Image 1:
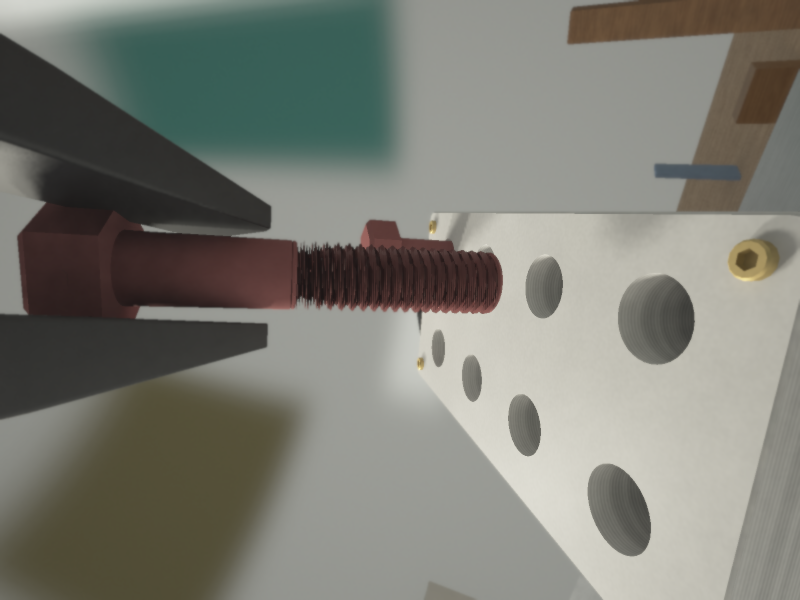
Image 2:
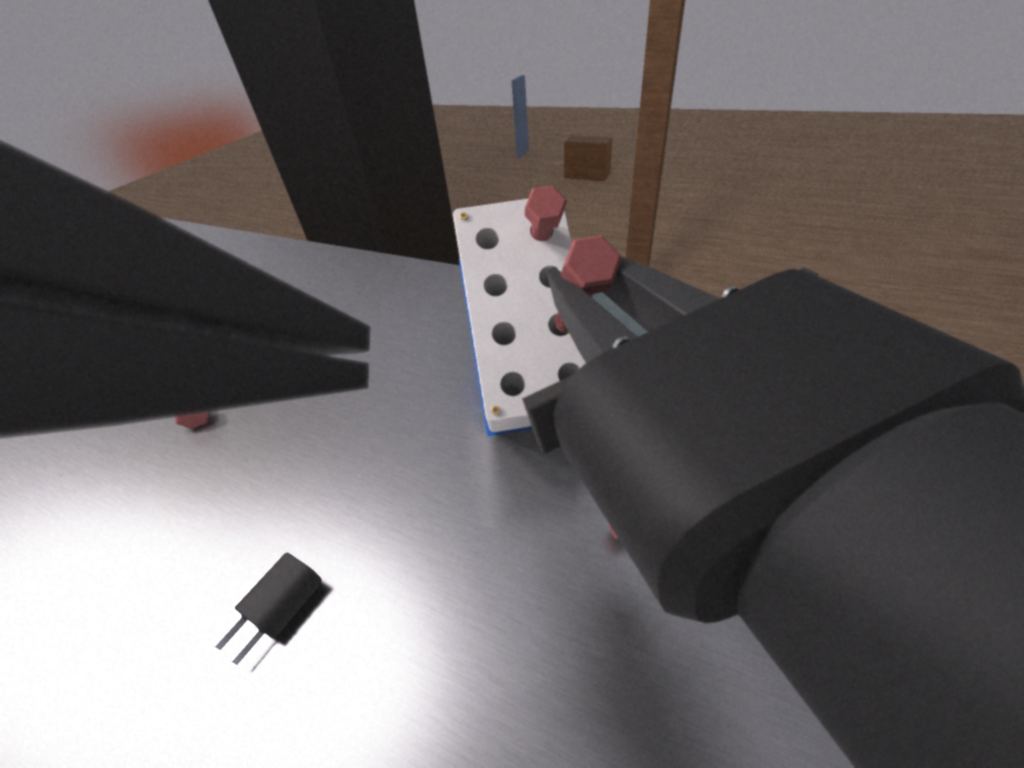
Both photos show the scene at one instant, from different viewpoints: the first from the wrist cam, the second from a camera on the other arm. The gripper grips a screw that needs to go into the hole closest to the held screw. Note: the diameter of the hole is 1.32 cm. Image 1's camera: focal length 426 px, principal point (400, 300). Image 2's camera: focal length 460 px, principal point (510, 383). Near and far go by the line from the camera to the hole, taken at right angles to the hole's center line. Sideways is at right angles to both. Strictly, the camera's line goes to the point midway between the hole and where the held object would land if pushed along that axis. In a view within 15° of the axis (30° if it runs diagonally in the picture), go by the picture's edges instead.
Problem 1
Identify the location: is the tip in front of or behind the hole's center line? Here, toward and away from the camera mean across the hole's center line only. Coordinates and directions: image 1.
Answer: in front
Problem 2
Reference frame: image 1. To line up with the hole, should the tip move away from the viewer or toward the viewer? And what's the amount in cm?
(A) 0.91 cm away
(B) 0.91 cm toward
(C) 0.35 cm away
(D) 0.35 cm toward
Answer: C
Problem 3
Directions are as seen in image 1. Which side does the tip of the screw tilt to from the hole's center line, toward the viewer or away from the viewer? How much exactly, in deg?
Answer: 0°
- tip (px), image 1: (488, 283)
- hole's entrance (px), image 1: (542, 286)
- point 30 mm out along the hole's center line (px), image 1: (402, 280)
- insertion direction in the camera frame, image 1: [0.96, 0.03, 0.26]
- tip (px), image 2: (566, 322)
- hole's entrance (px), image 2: (560, 324)
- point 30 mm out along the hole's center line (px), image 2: (568, 304)
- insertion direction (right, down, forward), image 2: [-0.02, 0.19, 0.98]
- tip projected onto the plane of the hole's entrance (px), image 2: (562, 330)
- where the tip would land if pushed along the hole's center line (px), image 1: (553, 285)
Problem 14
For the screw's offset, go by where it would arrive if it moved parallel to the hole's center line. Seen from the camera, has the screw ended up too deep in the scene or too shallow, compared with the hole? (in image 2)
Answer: Too shallow
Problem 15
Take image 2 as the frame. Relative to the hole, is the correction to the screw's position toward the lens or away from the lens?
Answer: Away from the lens
